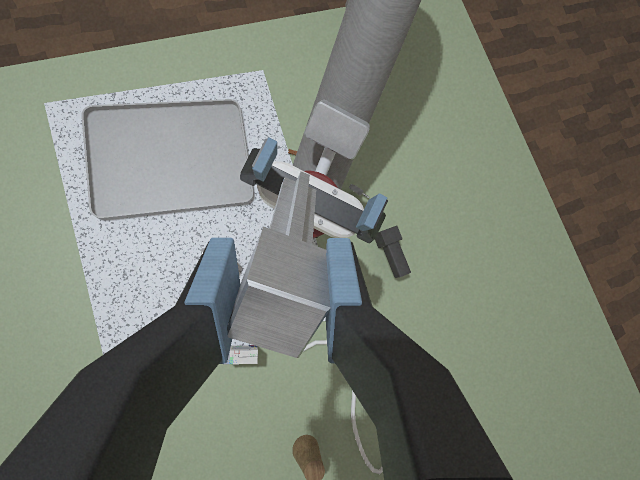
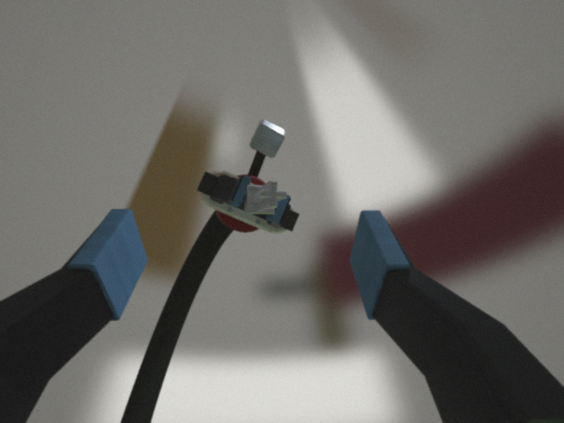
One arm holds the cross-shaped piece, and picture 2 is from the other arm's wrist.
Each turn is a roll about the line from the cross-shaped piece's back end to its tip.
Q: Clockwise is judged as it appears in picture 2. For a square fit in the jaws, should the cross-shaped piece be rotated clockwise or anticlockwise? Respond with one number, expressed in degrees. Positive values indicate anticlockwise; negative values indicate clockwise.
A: -22

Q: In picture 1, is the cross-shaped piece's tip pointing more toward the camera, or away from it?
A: away
